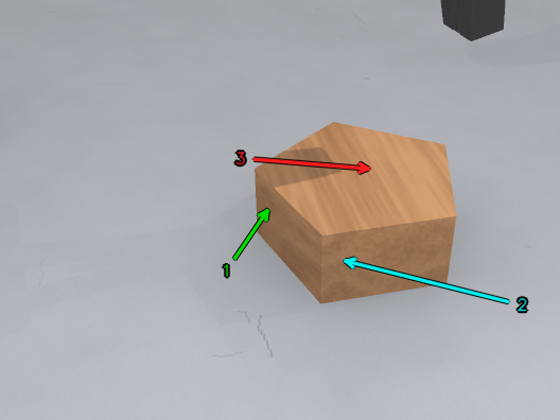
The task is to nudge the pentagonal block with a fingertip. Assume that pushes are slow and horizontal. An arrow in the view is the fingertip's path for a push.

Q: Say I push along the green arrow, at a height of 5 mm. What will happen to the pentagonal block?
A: It slides, and turns clockwise by about 20° (seen from above).
